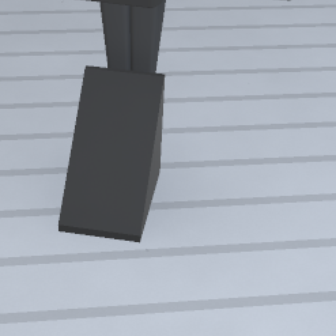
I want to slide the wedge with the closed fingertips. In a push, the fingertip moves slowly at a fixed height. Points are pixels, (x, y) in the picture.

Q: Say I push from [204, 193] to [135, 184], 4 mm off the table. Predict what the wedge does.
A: It slides along with almost no turn.

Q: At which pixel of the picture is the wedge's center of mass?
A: [115, 157]
